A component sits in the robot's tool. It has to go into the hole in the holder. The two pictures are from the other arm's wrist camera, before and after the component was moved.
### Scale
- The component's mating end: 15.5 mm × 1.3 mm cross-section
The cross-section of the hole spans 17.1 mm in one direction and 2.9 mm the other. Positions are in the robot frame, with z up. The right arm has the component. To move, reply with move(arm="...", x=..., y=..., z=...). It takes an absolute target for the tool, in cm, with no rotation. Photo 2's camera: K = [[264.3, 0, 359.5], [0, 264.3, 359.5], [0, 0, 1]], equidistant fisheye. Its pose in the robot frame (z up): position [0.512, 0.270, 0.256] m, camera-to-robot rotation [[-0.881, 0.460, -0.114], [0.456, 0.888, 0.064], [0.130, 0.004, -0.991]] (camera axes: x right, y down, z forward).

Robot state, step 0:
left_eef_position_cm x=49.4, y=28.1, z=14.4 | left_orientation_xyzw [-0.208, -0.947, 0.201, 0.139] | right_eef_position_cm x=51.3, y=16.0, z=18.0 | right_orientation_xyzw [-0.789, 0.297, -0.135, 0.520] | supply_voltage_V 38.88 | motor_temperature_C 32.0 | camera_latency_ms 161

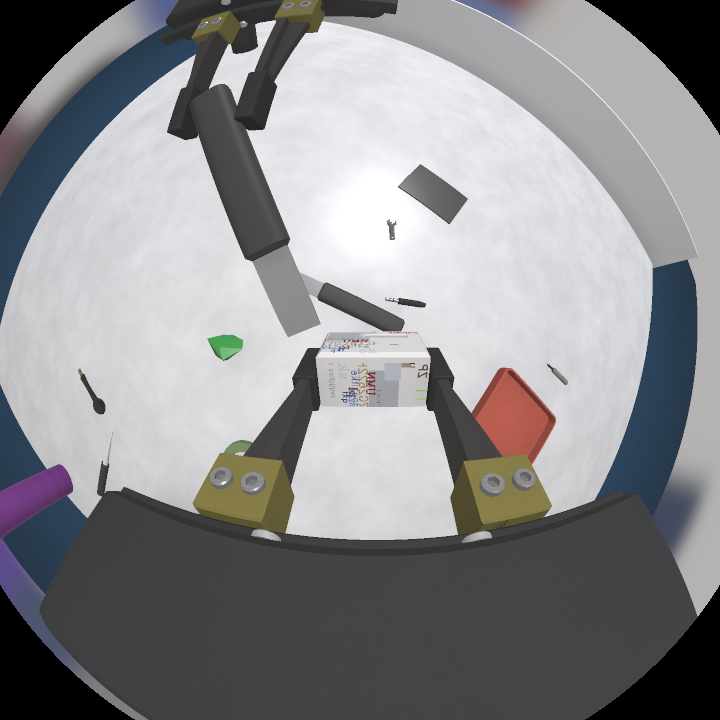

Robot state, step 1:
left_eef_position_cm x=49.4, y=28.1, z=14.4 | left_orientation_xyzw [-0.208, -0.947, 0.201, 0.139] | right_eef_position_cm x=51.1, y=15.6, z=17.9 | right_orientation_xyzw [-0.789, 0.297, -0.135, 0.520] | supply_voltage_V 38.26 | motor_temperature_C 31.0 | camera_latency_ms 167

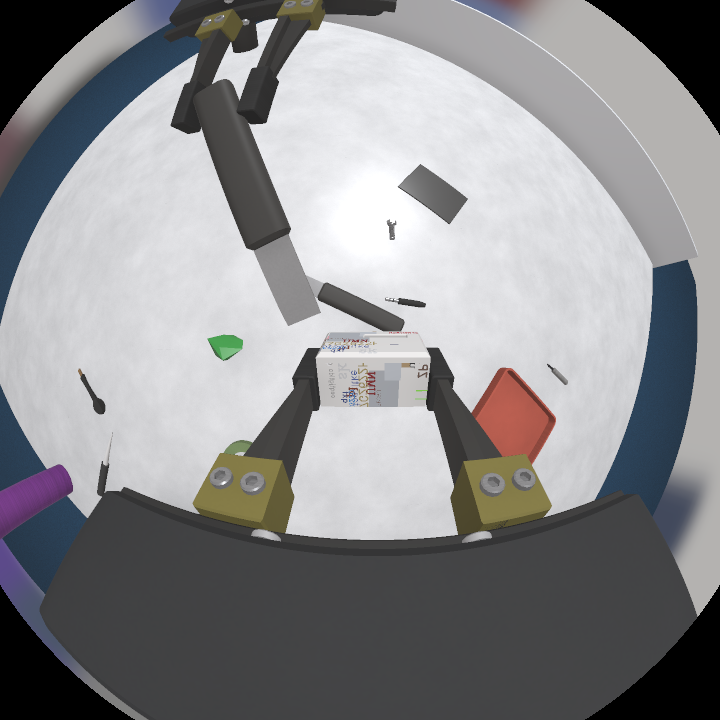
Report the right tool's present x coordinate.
51.1
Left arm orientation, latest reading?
[-0.208, -0.947, 0.201, 0.139]
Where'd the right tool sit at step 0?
x=51.3, y=16.0, z=18.0
